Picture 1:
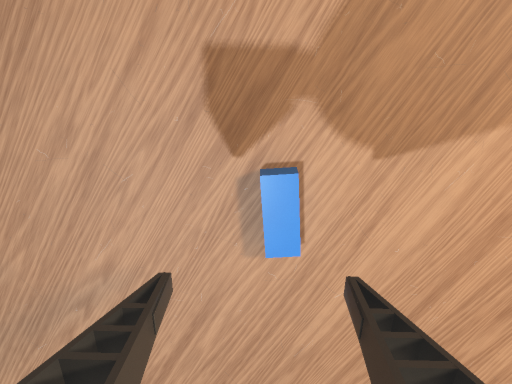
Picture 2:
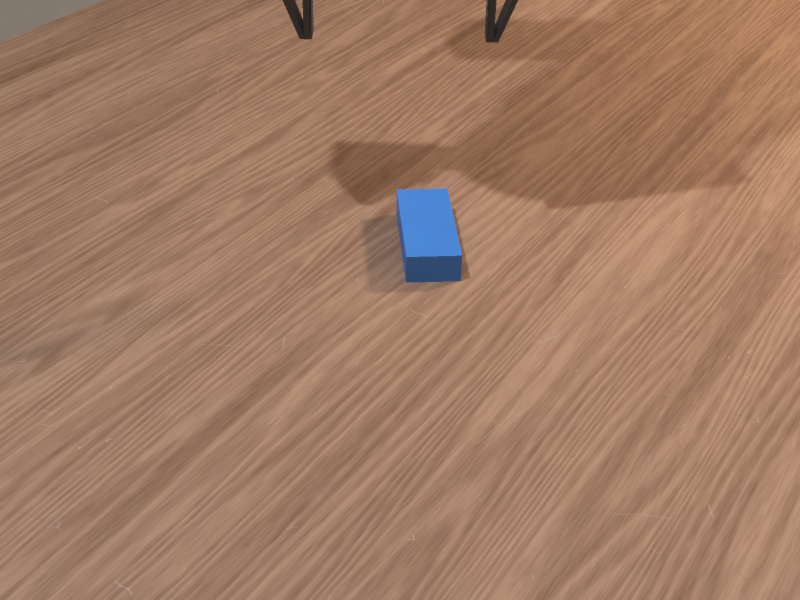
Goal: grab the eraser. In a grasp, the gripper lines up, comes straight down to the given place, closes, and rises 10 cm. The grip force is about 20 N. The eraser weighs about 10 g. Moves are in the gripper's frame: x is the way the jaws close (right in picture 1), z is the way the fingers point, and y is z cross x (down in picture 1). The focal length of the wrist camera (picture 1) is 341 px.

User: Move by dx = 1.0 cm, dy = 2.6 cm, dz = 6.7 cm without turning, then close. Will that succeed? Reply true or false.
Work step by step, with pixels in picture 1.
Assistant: Open fingertips: [221, 246] and [330, 249]
Their height above the table: 1.7 cm
Way in: clear.
Between the pads: nothing. They close 0.5 cm short of it.
Answer: false

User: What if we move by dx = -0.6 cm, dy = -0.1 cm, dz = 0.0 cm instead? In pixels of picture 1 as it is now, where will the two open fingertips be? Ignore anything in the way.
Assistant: [156, 278] and [328, 282]

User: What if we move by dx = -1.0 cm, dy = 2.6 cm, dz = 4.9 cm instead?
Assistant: [179, 264] and [299, 267]

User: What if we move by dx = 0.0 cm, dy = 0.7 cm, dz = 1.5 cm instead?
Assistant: [182, 273] and [334, 276]

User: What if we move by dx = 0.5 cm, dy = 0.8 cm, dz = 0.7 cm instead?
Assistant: [191, 287] and [351, 290]

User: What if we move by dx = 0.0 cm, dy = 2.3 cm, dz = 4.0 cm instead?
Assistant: [195, 270] and [321, 273]

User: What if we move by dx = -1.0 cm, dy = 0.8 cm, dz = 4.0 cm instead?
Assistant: [172, 242] and [303, 245]
